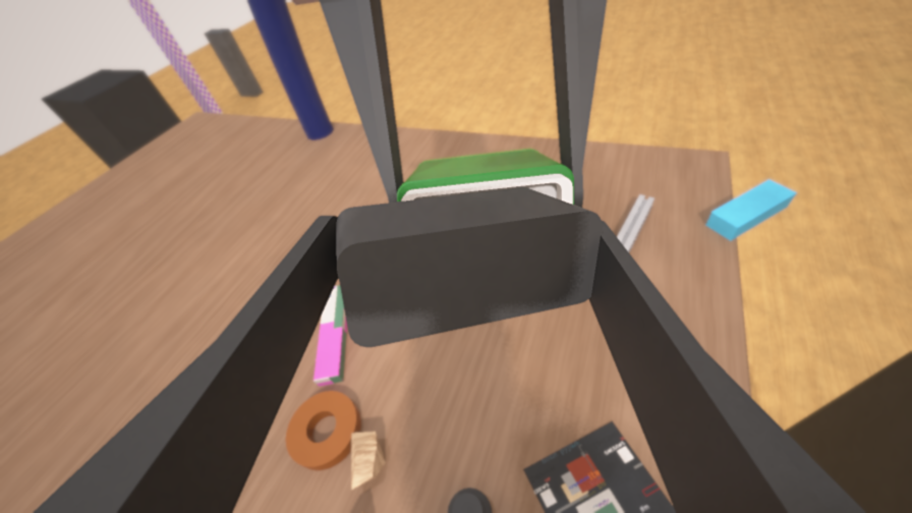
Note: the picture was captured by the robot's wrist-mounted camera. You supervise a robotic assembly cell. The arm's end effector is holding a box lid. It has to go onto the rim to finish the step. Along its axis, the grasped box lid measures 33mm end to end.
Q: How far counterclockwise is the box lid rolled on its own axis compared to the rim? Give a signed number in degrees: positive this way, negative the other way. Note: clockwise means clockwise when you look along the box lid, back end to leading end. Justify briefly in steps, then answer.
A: Across its leading end, its midline runs from [340, 250] to [534, 222]
Matched to the rim, that would run from [342, 256] to [534, 217]
So it's rolled about 3° clockwise
So: -3
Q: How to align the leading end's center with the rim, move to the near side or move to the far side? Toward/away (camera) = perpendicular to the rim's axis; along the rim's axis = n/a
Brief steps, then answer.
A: Leading end at [444, 235], rim at [487, 216]
Gap along the axis ≈ 16.7 mm
Pushed straight on, it lands at [446, 220]
Its miss has a component of 3.7 px to the far side
Scale that way ≈ 2.81 px/mm
Offset = 3.7 / 2.81 = 1.3 mm
So: near side
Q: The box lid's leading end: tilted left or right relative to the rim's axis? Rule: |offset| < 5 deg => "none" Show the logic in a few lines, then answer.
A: Leading end at [444, 235]
30 mm back along its center line: [478, 272]
If it were straight, that would be at [437, 275]
The difference has a component of 40.5 px right
At about 4.33 px/mm, that's 40.5 / 4.33 = 9.4 mm
Its back end leans asin(9.4 / 30) = 18° that way, so its leading end points left
So: left
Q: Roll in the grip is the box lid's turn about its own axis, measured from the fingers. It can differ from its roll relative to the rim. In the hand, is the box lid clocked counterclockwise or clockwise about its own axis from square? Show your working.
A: Across its leading end, its midline runs from [340, 250] to [534, 222]
Square in the fingers, that would run from [339, 243] to [534, 229]
So it's rolled about 4° counterclockwise
So: counterclockwise
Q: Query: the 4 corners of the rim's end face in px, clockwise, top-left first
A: [399, 195], [572, 176], [572, 236], [409, 252]
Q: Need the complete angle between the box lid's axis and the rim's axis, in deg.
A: 18
